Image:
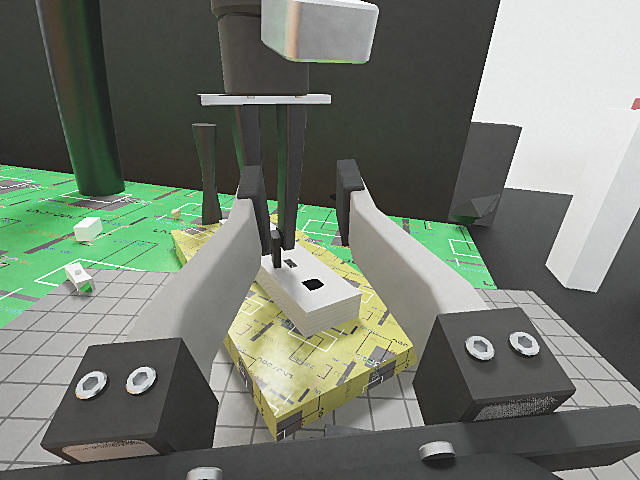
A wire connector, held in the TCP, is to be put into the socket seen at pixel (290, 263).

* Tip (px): (276, 263)
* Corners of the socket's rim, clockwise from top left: (282, 260), (289, 258), (298, 266), (291, 268)
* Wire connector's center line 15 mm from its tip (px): (275, 249)
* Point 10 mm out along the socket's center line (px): (290, 253)
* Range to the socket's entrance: 30.0 cm
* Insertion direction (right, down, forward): [-0.06, 0.91, 0.42]
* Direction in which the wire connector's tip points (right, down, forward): [-0.02, 0.89, 0.45]
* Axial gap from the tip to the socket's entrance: 3.1 mm
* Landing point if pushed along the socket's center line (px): (276, 266)

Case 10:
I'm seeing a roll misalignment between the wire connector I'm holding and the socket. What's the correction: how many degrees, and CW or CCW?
17.5° CCW

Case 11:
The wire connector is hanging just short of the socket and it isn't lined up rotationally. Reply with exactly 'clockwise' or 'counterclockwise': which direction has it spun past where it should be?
clockwise

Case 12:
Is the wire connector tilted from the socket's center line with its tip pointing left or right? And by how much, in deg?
2.6° right

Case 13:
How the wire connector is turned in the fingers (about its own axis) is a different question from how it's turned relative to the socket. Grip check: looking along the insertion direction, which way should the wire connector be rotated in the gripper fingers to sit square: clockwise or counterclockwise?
Counterclockwise

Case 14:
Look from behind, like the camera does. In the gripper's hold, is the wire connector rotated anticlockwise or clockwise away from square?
It's rotated clockwise by 12.1 degrees.

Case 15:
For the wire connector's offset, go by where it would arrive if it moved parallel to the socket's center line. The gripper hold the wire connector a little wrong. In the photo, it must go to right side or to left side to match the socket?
Right side

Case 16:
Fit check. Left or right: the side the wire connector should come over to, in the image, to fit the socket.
Right

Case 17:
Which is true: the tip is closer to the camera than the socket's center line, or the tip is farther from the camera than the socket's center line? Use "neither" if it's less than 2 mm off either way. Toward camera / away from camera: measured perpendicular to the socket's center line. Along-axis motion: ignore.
Closer

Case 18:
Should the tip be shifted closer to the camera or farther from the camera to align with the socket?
Farther
